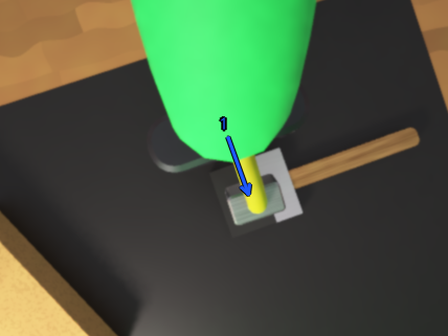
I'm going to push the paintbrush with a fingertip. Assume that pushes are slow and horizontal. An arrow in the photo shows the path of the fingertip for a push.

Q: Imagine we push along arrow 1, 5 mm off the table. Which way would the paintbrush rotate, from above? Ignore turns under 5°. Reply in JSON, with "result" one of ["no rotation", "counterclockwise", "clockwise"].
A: {"result": "counterclockwise"}

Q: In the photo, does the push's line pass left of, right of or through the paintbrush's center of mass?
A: Left of it

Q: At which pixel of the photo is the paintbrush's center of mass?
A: (290, 180)

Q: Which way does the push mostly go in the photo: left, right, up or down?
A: down

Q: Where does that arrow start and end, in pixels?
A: From (228, 137) to (248, 193)
